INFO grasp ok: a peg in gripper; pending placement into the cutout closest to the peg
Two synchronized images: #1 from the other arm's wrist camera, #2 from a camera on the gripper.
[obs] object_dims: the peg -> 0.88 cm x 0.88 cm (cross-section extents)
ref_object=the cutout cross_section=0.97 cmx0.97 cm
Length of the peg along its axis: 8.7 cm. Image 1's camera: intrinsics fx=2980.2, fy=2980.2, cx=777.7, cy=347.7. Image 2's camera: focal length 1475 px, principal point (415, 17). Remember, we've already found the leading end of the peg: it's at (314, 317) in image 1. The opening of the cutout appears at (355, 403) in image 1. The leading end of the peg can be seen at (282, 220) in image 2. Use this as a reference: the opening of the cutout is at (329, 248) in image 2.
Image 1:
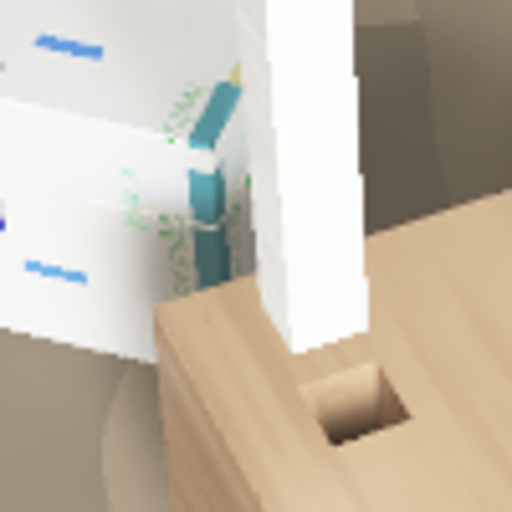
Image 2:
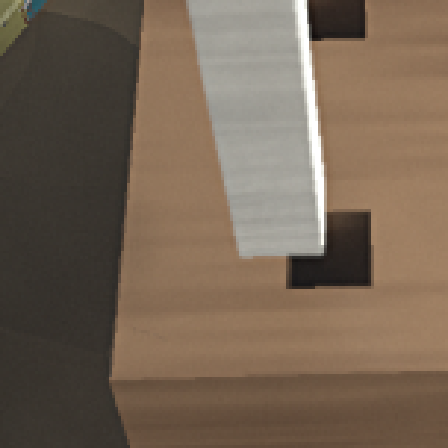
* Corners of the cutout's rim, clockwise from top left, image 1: (297, 387), (376, 360), (413, 419), (332, 447)
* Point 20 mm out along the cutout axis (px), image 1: (351, 282)
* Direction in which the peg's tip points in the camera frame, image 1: [-0.06, 0.69, 0.72]
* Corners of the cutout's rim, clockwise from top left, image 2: (286, 212), (371, 210), (373, 286), (285, 288)
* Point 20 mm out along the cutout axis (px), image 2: (325, 151)
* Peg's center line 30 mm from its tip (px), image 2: (256, 51)
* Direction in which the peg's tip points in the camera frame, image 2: [0.01, 0.62, 0.79]
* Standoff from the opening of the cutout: 10.8 mm
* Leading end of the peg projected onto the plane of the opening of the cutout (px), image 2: (286, 270)
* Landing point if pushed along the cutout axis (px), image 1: (317, 381)
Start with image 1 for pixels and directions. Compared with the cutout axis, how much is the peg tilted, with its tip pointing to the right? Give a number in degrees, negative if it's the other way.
1
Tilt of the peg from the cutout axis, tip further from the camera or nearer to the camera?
Nearer
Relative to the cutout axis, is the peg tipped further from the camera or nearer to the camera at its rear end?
Further
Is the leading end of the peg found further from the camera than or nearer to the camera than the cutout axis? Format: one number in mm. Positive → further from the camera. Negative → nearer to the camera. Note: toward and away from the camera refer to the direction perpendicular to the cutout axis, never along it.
3.4
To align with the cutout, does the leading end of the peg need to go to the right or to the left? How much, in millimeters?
Right, 4.1 mm
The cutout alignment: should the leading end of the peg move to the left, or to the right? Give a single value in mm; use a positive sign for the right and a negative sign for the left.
4.1
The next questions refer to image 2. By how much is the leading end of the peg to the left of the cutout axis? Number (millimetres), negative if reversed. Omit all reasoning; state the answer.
4.9
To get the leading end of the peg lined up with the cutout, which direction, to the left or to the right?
Right
